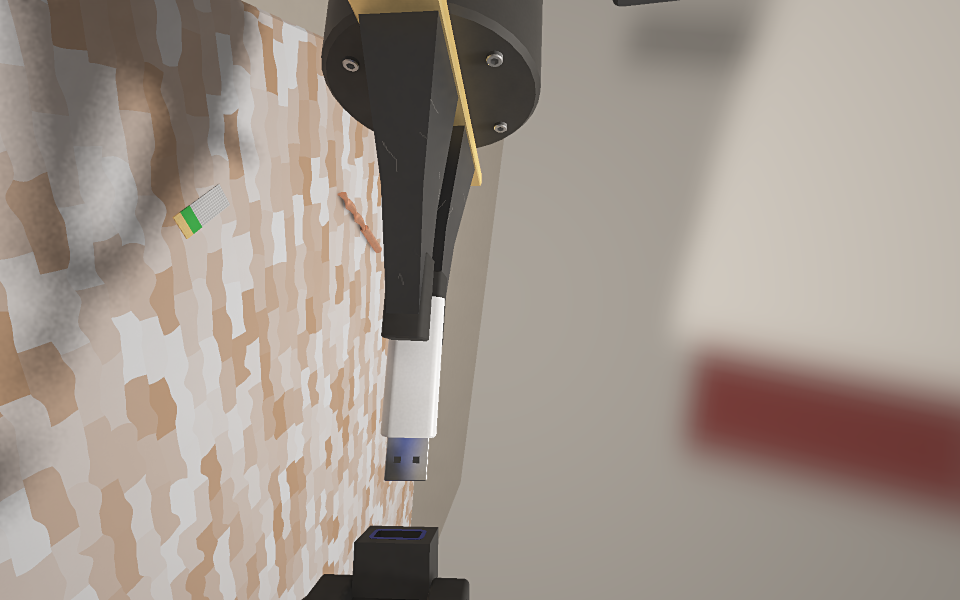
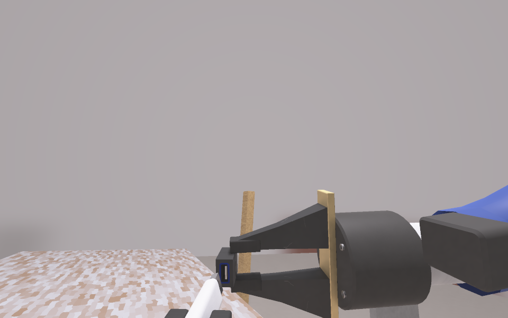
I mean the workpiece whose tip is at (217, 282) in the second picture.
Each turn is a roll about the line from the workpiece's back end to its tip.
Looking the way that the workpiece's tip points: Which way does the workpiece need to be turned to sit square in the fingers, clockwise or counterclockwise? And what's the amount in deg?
17° clockwise

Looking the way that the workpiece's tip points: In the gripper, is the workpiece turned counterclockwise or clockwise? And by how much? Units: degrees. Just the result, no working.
17° counterclockwise

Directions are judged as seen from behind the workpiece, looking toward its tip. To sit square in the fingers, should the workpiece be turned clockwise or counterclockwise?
clockwise

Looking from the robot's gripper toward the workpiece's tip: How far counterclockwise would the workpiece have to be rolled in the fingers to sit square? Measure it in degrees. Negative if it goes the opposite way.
-17
